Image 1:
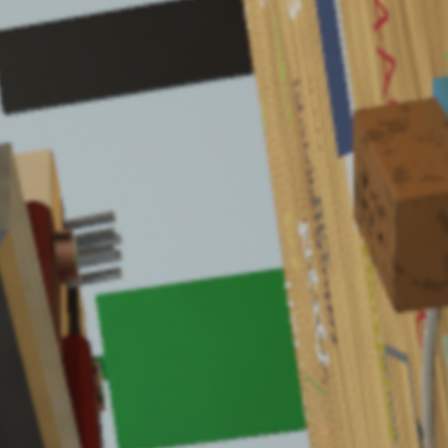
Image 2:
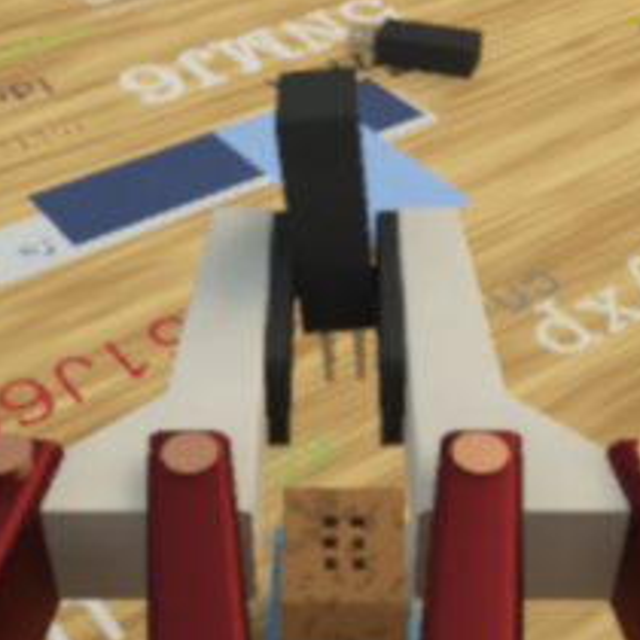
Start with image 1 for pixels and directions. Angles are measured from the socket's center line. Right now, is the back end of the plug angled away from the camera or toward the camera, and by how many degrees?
Away from the camera, 6.1 degrees
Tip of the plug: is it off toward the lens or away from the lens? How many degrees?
Toward the lens, 6.1°
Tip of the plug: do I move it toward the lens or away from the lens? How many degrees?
Away from the lens, 6.1°
